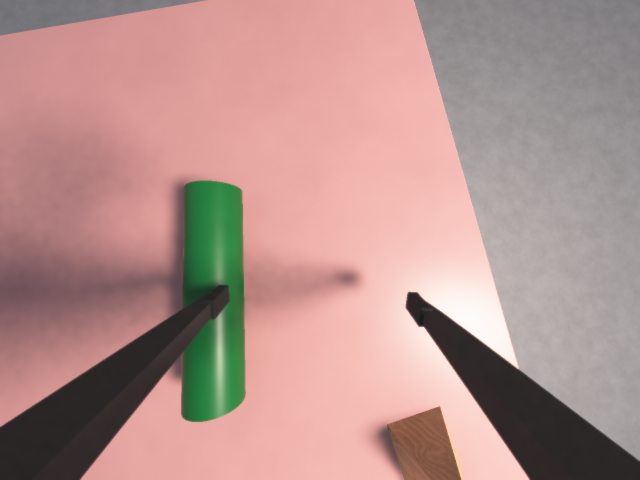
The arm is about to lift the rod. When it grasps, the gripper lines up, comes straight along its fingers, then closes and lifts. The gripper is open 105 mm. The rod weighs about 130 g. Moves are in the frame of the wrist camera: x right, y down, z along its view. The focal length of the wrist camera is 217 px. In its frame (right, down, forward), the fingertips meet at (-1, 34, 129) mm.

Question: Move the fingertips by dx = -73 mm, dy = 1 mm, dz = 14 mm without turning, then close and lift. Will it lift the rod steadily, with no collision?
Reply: Yes.

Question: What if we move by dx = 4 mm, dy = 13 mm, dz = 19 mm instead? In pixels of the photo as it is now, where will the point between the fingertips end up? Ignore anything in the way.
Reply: (323, 308)

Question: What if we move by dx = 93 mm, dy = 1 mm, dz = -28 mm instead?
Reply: (518, 313)

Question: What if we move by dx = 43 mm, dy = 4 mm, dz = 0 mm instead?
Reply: (389, 302)

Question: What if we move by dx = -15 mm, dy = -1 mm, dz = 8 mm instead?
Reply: (294, 291)
